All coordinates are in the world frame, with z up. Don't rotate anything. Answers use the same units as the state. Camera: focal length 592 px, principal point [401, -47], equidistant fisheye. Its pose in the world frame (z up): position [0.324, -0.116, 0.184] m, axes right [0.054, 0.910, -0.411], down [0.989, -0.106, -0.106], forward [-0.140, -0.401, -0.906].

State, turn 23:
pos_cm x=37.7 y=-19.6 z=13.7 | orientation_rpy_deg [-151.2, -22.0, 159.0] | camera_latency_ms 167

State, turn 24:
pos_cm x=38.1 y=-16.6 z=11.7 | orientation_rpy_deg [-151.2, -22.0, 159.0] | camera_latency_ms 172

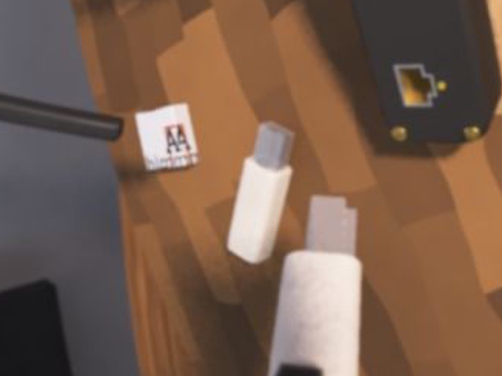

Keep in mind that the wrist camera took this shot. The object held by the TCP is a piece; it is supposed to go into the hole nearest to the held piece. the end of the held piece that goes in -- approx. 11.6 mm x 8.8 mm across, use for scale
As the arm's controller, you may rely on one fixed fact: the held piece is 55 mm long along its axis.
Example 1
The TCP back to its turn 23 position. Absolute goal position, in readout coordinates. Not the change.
x=37.7 y=-19.6 z=13.7
